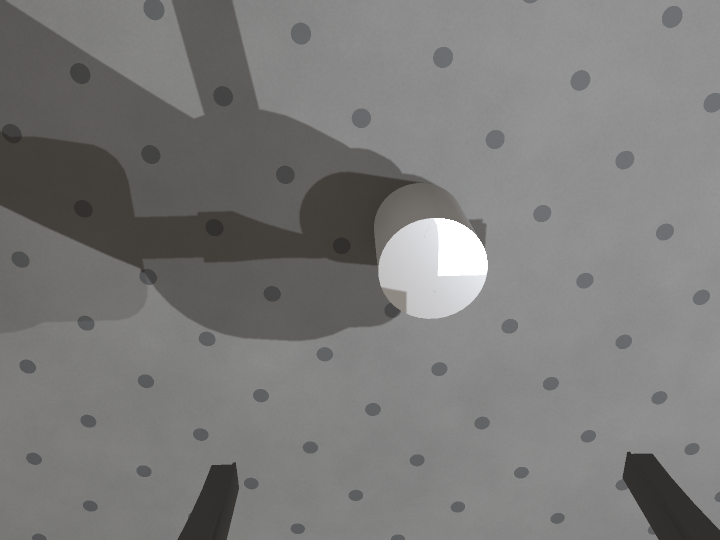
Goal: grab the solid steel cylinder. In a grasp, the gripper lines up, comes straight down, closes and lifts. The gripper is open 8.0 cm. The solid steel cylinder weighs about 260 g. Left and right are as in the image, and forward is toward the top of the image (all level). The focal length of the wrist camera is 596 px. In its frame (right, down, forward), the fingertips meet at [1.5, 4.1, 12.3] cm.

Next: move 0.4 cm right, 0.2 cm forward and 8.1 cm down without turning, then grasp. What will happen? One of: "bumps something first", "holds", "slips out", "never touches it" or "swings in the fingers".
slips out

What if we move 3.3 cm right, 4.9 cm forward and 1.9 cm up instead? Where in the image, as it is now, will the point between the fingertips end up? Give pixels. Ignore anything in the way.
[687, 293]

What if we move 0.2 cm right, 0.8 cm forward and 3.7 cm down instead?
[424, 343]

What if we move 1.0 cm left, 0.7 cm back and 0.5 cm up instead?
[384, 512]

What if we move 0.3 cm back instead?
[430, 482]

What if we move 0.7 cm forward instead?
[432, 444]

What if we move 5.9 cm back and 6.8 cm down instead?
[399, 468]

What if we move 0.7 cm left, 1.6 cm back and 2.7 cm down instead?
[387, 445]

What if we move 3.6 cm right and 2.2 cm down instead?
[569, 406]
